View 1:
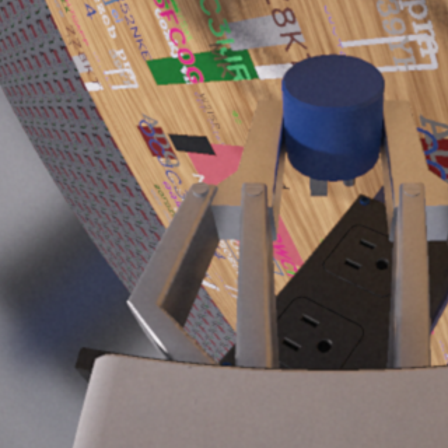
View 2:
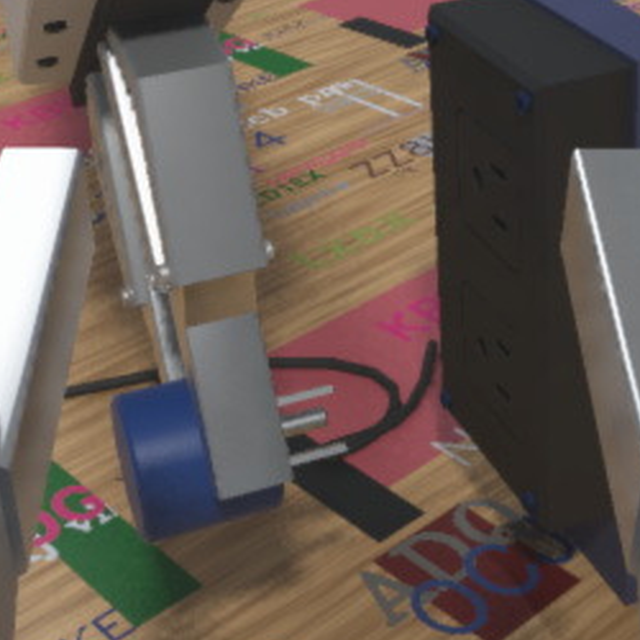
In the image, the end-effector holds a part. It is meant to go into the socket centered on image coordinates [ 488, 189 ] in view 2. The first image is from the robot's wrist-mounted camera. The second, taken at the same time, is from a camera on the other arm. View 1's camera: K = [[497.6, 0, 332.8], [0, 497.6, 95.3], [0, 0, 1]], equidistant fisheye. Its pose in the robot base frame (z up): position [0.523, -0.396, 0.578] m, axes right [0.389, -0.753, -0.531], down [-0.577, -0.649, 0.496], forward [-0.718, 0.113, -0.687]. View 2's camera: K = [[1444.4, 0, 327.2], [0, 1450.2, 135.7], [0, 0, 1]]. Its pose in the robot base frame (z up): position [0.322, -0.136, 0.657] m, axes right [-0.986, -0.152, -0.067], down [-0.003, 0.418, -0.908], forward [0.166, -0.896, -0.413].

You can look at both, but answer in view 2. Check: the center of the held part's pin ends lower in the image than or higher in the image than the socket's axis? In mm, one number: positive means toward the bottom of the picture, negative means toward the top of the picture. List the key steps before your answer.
Tip at [331, 416], socket at [488, 189]
Gap along the axis ≈ 45.7 mm
Pushed straight in, it lands at [517, 365]
Its miss has a component of 176.8 px toward the bottom of the picture
Scale that way ≈ 4.43 px/mm
Offset = 176.8 / 4.43 = 39.9 mm
So: 39.9
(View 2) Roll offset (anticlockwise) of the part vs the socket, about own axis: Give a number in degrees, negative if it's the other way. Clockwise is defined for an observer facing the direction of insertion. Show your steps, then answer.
Across its tip, its midline runs from [324, 384] to [339, 448]
Matched to the socket, that would run from [329, 389] to [334, 443]
So it's rolled about 32° anticlockwise
So: 32
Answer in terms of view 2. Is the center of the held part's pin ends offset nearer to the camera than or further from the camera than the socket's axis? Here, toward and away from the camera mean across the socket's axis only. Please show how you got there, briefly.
View 2: tip at [331, 416], socket at [488, 189]
View 1: tip at [333, 183], socket at [311, 338]
Let g be the gap along the axis, d the offset away from view 2's camera, and s the offset downward in view 2
s ≈ 39.9 mm
In view 2 it looks 45.1 mm out along the axis: 0.92 g + 0.39 d - 0.03 s = 45.1
In view 1 it looks 15.5 mm across the axis (right is positive): 0.99 d + 0.13 s = 15.5
Solving: g = 45.9 mm, d = 10.4 mm
So: Further
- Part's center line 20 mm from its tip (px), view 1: [333, 142]
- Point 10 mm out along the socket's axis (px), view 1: [309, 326]
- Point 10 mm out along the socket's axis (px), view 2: [448, 199]
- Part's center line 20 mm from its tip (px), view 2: [244, 439]
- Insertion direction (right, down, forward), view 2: [0.93, -0.20, 0.29]
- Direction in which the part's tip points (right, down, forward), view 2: [0.94, -0.19, 0.26]
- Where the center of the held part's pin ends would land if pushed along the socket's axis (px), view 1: [336, 257]
